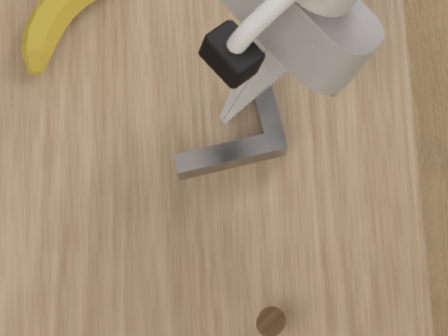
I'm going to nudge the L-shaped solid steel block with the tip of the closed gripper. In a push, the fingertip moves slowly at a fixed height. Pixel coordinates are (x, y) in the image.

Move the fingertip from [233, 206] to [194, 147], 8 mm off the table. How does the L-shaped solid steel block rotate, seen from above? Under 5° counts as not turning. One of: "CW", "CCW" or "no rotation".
CW
